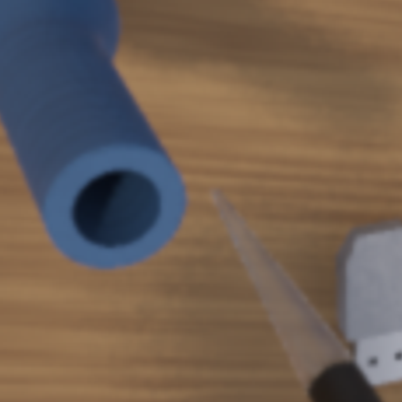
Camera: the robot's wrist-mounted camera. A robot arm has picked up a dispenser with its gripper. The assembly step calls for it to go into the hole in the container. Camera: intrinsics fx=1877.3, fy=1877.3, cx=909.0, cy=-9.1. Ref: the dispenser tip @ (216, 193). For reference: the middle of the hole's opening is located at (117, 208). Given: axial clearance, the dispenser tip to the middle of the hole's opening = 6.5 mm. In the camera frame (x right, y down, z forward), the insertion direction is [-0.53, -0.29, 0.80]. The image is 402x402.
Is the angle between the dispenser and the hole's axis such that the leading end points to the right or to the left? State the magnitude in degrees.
0 degrees
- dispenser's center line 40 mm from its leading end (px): (318, 357)
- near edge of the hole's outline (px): (97, 175)
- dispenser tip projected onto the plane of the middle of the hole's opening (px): (202, 171)
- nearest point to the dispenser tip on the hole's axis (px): (129, 231)
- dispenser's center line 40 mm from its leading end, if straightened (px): (318, 357)
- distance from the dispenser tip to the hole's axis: 9.5 mm
